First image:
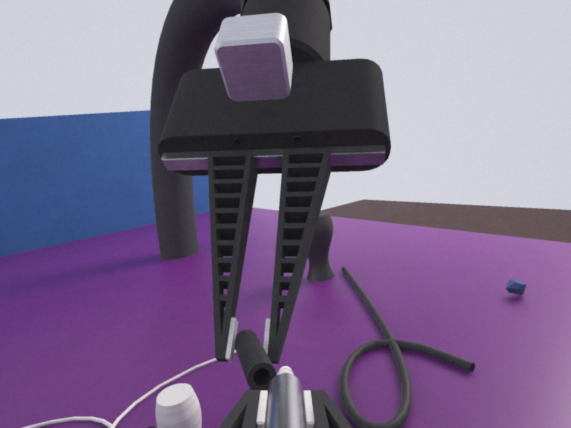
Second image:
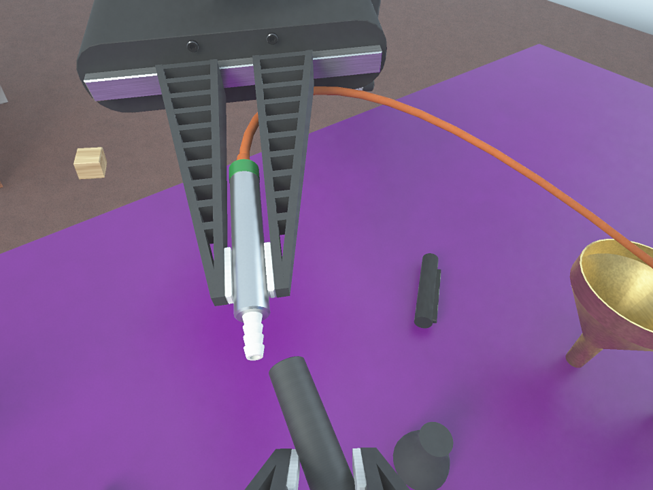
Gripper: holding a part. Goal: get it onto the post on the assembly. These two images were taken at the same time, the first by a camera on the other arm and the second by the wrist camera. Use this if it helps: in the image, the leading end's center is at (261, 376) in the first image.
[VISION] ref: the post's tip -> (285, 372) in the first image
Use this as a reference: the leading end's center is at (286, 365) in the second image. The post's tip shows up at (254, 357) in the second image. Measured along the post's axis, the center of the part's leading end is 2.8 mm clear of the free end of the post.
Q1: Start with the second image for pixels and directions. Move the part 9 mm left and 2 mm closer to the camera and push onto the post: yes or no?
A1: No. Tilt the part's tail end 15 degrees left and 3 degrees farther from the camera, pivoting on its leading end. Then make that move, and push it straight on.

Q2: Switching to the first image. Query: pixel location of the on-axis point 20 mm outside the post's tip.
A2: (285, 351)

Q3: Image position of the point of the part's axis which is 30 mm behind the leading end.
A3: (248, 346)

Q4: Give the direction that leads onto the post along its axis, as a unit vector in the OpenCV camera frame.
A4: [0.00, 0.00, -1.00]

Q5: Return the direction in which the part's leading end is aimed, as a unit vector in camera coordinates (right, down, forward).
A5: [0.26, 0.02, -0.97]

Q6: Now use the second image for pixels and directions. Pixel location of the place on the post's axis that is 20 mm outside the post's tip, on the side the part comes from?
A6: (259, 432)

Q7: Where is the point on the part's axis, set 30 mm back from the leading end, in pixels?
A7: (328, 473)

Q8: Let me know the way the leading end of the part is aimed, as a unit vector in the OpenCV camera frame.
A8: [-0.39, -0.75, 0.54]

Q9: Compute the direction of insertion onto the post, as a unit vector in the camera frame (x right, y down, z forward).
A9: [-0.15, -0.82, 0.56]

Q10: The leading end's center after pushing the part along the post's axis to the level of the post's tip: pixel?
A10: (285, 356)

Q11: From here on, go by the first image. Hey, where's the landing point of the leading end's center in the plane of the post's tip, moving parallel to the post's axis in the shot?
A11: (261, 380)
